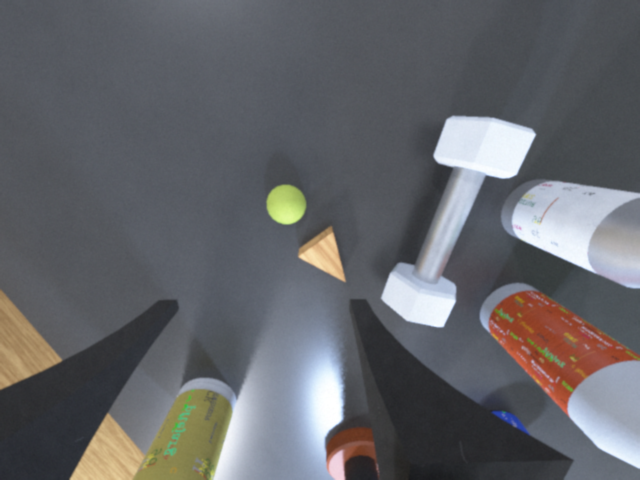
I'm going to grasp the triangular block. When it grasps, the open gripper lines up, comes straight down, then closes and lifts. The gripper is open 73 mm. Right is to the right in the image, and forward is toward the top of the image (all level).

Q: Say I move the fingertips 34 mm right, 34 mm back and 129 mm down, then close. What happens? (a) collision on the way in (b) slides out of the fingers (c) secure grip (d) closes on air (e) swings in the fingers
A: c

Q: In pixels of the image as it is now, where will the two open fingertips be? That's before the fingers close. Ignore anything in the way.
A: (288, 255) and (365, 255)

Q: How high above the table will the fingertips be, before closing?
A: 16 mm

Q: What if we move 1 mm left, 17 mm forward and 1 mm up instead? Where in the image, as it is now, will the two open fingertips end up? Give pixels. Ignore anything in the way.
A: (165, 268) and (348, 268)

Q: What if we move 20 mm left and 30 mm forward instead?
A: (110, 238) and (300, 239)

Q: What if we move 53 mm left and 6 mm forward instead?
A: (44, 293) and (224, 292)

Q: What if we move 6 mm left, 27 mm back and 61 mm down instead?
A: (220, 287) and (327, 286)
